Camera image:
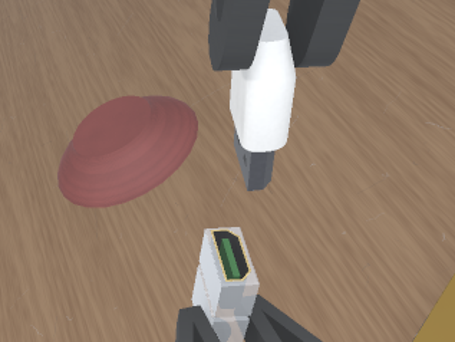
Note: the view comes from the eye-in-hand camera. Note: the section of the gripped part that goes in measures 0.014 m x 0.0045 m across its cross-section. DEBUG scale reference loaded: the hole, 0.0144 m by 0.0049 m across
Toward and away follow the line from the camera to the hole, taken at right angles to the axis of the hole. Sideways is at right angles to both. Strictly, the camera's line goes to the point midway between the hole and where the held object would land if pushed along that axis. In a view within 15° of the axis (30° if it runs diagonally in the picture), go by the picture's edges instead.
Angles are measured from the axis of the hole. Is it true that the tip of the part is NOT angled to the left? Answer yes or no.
yes
